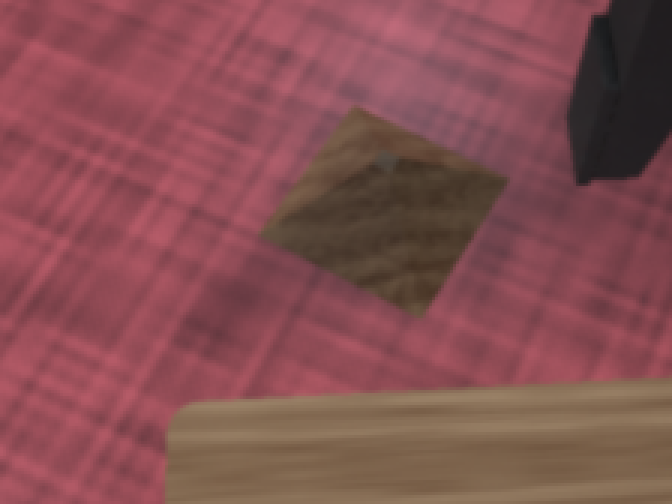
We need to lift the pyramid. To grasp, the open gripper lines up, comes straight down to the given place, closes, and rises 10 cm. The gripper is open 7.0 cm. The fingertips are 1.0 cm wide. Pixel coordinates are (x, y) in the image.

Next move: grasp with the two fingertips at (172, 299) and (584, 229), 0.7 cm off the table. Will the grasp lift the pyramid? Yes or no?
No
